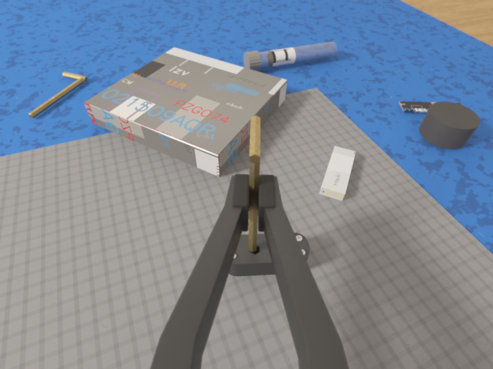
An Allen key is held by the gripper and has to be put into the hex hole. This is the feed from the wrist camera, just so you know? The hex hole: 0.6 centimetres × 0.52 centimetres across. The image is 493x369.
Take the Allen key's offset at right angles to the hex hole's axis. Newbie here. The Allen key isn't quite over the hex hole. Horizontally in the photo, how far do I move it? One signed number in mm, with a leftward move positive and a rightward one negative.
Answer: -1.5 mm

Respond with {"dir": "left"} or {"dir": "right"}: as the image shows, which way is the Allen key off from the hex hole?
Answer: {"dir": "left"}

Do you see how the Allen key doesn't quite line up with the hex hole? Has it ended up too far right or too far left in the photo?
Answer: It's ended up too far left.

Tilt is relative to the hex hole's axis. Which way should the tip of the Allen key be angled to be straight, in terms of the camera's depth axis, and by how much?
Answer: Away from the camera, 1.6°

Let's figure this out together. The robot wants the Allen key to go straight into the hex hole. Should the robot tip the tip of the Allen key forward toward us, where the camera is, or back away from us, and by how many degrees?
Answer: Back away from us, 1.6 degrees.
